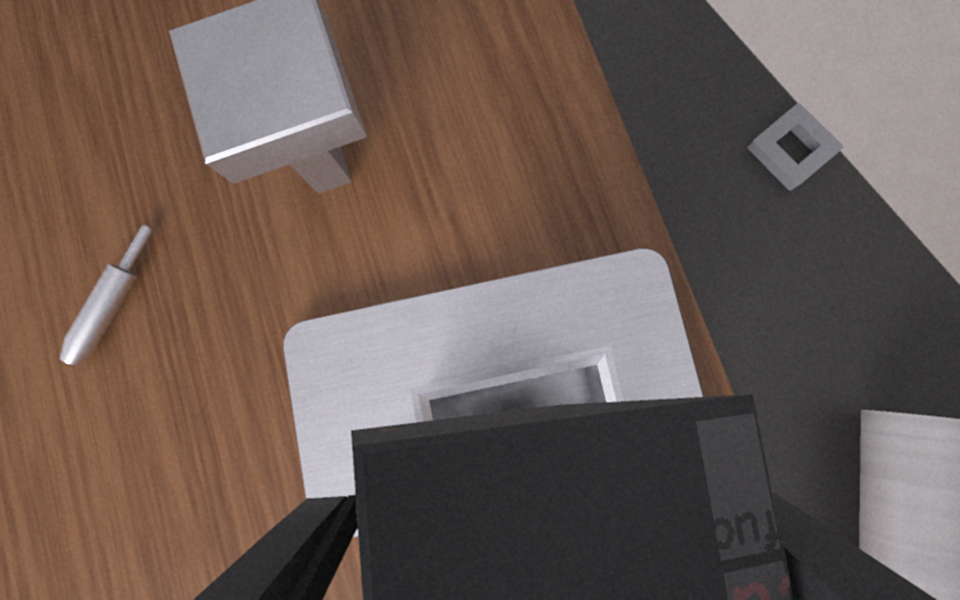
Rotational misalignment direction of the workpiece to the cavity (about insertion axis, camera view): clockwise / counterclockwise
clockwise
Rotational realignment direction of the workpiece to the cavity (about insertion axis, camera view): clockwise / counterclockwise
counterclockwise
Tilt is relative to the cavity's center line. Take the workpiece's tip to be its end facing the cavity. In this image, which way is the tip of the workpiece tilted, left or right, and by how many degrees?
Left, 16 degrees
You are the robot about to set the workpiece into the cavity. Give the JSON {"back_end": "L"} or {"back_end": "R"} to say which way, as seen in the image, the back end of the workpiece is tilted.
{"back_end": "R"}
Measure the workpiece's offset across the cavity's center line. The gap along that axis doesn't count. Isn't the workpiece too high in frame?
No
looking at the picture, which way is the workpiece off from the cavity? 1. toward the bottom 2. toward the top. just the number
1
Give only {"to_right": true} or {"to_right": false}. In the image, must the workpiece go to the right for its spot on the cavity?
{"to_right": true}
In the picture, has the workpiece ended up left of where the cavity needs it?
Yes
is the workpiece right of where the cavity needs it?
no
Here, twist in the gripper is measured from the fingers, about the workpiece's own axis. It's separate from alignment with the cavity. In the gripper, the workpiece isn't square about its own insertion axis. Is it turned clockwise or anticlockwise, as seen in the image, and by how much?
anticlockwise, 3°
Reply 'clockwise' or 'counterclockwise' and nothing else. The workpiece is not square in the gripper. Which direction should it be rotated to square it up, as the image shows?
clockwise
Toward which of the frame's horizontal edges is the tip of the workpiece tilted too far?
Toward the bottom edge
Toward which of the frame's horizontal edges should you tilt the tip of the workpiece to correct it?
Toward the top edge
